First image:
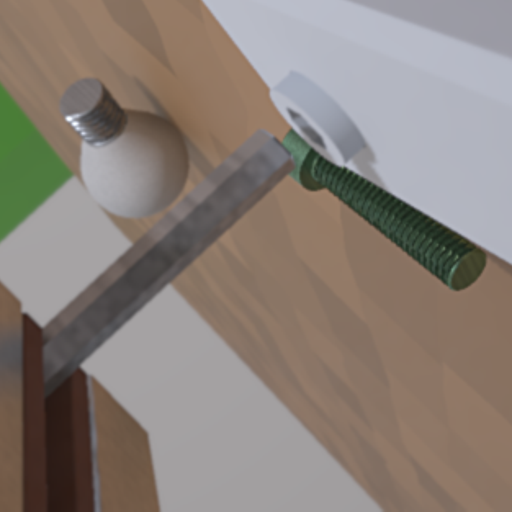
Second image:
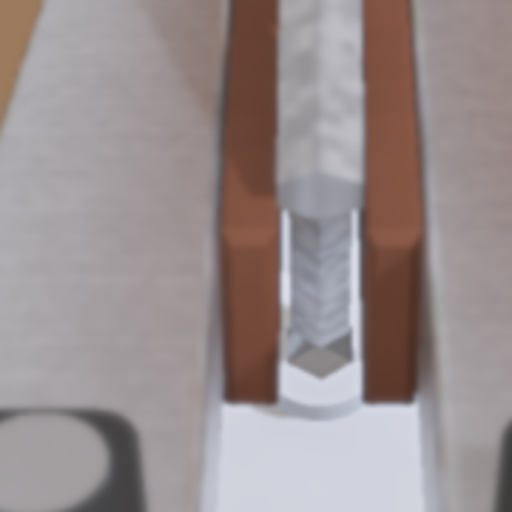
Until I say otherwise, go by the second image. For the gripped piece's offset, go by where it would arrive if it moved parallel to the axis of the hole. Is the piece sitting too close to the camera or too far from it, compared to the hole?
Too far
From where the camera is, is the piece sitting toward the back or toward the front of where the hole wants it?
back
